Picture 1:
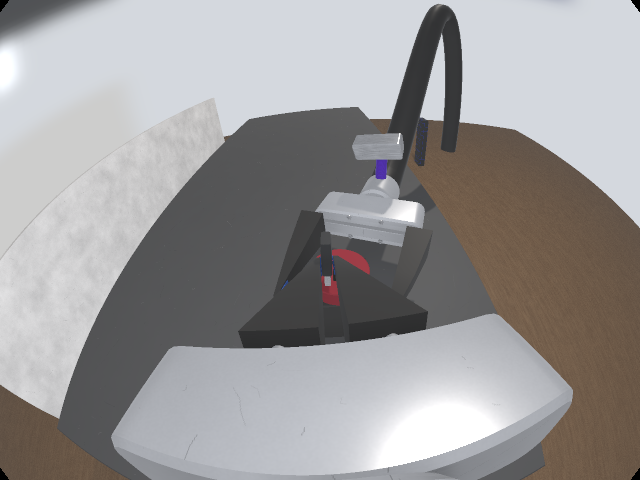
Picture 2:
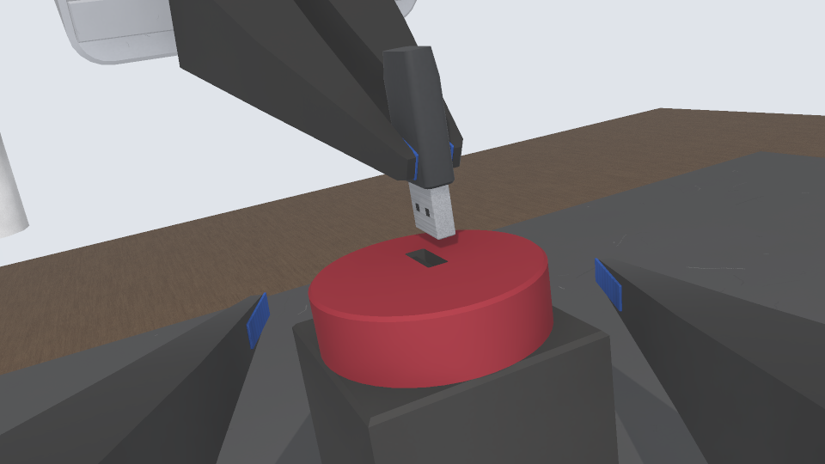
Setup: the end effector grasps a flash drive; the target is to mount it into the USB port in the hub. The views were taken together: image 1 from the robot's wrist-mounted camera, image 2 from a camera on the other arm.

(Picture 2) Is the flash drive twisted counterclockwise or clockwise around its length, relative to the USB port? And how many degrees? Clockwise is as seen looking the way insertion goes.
1° clockwise
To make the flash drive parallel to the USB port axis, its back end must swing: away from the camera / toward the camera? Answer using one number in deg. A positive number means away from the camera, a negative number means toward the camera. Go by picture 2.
3
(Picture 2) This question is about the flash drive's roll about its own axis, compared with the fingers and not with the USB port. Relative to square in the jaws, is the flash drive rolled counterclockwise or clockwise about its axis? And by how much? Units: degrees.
4° clockwise
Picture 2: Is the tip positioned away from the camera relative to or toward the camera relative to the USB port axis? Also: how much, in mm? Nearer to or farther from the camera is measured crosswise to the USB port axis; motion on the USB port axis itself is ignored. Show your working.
Picture 2: tip at (435, 231), USB port at (425, 257)
Picture 1: tip at (327, 280), USB port at (336, 274)
Let g be the gap along the axis, d the offset away from picture 2's camera, and s the offset to the right in picture 2
s ≈ 2.9 mm
In picture 2 it looks 5.6 mm out along the axis: 0.95 g + 0.32 d = 5.6
In picture 1 it looks -3.4 mm out along the axis: 0.65 g - 0.69 d + 0.31 s = -3.4
Solving: g = 2.9 mm, d = 8.9 mm
=> 8.9 mm away
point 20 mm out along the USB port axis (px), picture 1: (334, 256)
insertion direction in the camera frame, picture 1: [0.09, 0.75, 0.65]
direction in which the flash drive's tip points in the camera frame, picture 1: [0.06, 0.78, 0.63]
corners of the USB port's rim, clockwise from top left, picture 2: (404, 253), (423, 248), (448, 261), (428, 267)
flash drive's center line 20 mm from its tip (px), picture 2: (421, 144)
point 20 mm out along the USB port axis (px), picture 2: (412, 166)
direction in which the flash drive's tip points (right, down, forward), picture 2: [0.16, 0.93, 0.33]
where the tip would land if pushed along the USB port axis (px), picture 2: (437, 243)
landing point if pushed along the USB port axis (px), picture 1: (328, 282)
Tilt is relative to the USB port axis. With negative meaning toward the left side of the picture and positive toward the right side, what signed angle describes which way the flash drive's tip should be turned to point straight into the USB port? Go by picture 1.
+2°
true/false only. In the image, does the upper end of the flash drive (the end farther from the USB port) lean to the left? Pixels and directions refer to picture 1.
false
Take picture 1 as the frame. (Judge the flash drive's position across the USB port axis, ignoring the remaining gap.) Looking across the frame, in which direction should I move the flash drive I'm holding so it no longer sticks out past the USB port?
To the right.
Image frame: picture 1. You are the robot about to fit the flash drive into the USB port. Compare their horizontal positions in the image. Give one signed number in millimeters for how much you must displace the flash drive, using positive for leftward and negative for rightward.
-6.5 mm
